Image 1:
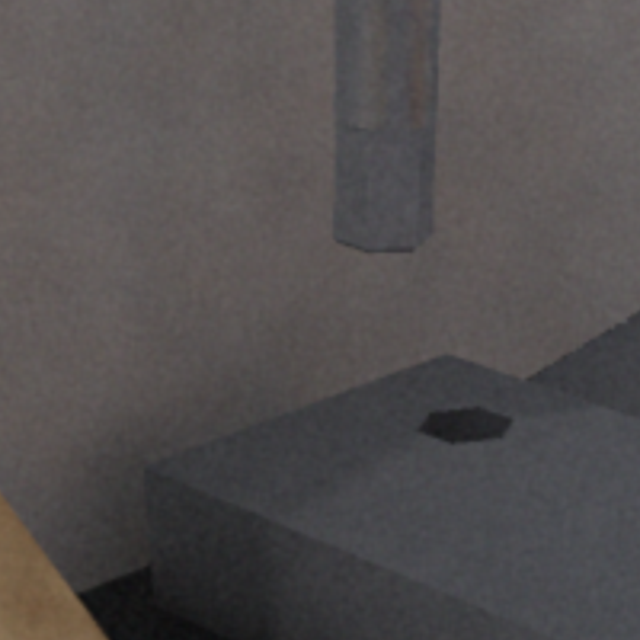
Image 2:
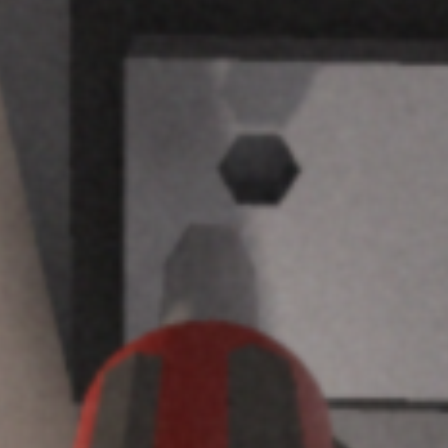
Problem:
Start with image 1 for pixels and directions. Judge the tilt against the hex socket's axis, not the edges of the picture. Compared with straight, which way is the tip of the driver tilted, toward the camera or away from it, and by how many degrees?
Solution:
Toward the camera, 2°
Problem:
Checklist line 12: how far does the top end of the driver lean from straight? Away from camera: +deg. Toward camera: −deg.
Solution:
2°
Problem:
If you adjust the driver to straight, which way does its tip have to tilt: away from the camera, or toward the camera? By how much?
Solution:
Away from the camera, 2 degrees
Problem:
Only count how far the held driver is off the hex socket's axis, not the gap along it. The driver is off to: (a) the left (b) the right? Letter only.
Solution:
a
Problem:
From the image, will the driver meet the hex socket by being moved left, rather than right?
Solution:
No
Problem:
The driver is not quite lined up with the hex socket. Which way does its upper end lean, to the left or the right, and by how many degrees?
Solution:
To the right, 3°
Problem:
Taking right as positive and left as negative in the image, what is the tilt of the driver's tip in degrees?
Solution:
-3°
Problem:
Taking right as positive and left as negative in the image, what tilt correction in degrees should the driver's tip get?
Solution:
3°
